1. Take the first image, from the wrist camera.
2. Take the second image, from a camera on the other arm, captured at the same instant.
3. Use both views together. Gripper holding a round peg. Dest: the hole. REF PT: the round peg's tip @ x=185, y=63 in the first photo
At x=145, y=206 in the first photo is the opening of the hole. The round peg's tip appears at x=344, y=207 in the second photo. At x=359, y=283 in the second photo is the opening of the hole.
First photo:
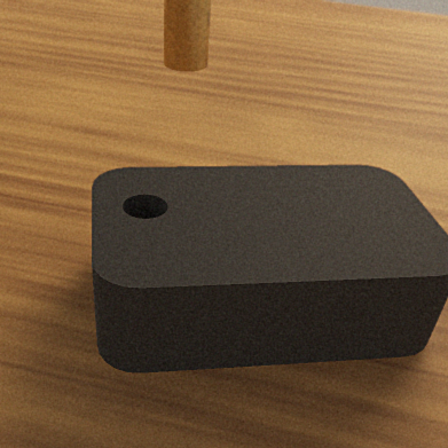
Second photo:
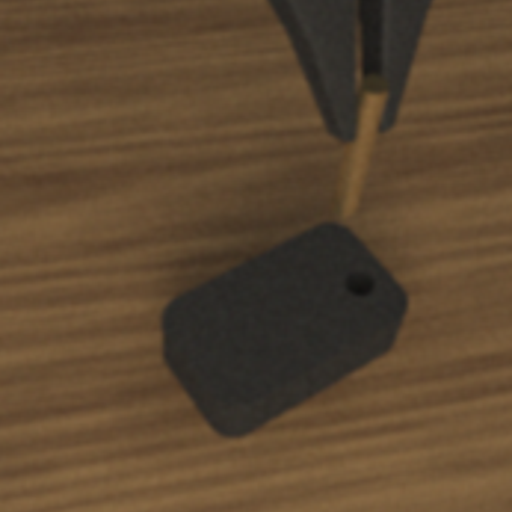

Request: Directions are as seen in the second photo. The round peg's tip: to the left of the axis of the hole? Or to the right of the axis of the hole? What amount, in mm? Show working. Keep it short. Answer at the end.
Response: Bottom at x=344, y=207, hole at x=359, y=283
Gap along the axis ≈ 27.6 mm
Pushed straight in, it lands at x=328, y=272
Its miss has a component of 33.1 px to the left
Scale that way ≈ 3.74 px/mm
Offset = 33.1 / 3.74 = 8.9 mm
Final answer: 8.9 mm left
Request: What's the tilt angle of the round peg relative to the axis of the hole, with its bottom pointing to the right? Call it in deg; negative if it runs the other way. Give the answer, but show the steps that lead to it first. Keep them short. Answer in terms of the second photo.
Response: Bottom at x=344, y=207
30 mm back along its center line: x=366, y=116
If it were straight, that would be at x=365, y=119
The difference has a component of 0.4 px to the right
At about 4.62 px/mm, that's 0.4 / 4.62 = 0.1 mm
Its back end leans asin(0.1 / 30) = 0° that way
Final answer: 0
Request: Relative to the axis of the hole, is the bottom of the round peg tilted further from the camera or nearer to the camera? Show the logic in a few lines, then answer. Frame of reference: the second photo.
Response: If it were straight, the round peg would be seen about 40° from end-on
It's seen about 42° from end-on
Its back end leans 42 - 40 = 2° further from the camera, so its bottom points nearer to the camera
Final answer: nearer
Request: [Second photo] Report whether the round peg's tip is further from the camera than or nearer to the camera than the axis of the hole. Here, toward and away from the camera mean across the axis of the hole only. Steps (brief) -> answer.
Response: The second photo: bottom at x=344, y=207, hole at x=359, y=283
The first photo: bottom at x=185, y=63, hole at x=145, y=206
Let g be the gap along the axis, d the offset away from the second photo's camera, and s the offset to the right in the second photo
s ≈ -8.8 mm
In the second photo it looks 16.9 mm out along the axis: 0.59 g + 0.81 d + 0.02 s = 16.9
In the first photo it looks 19.6 mm out along the axis: 0.85 g - 0.37 d + 0.38 s = 19.6
Solving: g = 27.5 mm, d = 1.1 mm
Final answer: further
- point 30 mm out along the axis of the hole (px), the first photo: x=146, y=27
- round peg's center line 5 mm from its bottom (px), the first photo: x=186, y=25
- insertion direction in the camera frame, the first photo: [-0.06, 0.78, 0.63]
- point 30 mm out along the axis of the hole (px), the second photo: x=380, y=213
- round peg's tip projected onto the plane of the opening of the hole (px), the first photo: x=177, y=229
